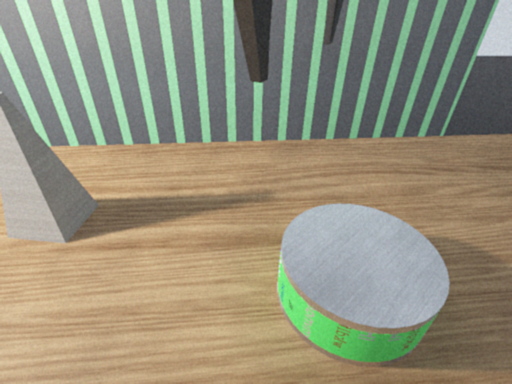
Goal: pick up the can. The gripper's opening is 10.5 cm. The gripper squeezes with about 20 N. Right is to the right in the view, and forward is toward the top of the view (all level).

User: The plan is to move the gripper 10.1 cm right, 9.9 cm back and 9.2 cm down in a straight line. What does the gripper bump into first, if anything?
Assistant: Nothing
